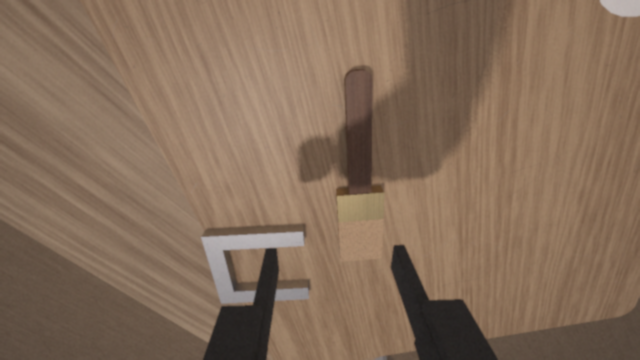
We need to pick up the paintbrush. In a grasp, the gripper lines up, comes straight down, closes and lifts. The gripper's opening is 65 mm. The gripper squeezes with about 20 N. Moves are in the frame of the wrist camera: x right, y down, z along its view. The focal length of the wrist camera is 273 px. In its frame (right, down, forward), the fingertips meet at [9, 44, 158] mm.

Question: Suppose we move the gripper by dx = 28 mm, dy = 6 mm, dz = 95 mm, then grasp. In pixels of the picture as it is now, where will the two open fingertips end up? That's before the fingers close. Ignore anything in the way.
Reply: [324, 234] and [394, 233]

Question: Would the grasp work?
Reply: Yes

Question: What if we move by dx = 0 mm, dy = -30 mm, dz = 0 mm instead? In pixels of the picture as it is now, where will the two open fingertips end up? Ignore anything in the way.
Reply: [278, 205] and [391, 202]

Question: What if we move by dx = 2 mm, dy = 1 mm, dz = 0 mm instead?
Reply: [282, 259] and [395, 256]

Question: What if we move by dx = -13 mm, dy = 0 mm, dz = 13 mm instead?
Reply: [260, 251] and [364, 249]

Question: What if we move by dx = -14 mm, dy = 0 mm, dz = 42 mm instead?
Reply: [267, 241] and [356, 239]
